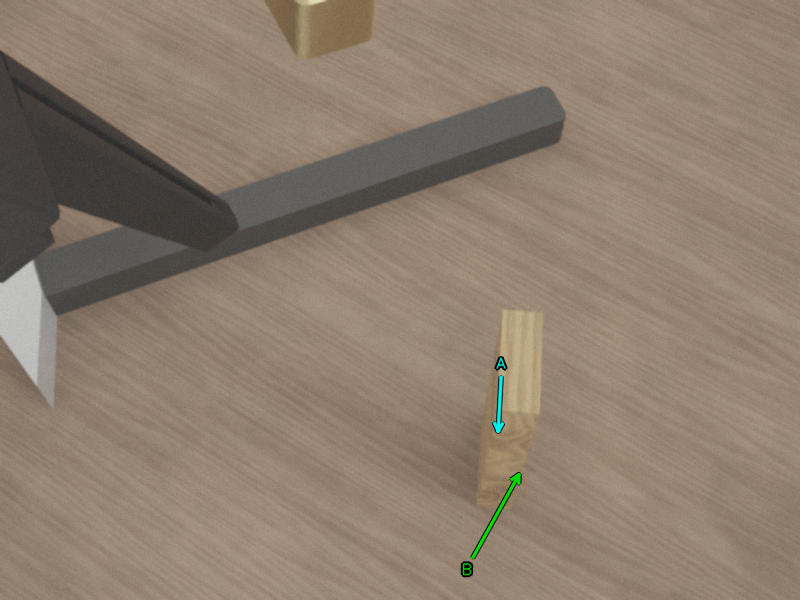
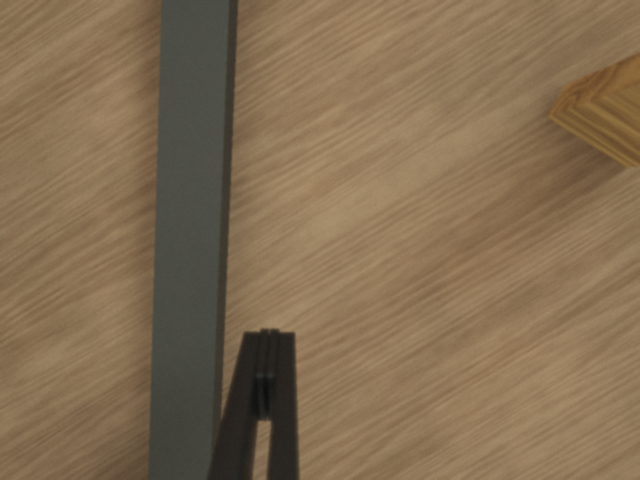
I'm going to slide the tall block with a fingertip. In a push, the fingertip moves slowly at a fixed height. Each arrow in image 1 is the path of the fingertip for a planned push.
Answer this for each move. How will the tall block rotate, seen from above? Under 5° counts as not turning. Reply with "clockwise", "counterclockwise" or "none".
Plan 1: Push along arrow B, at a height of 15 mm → counterclockwise
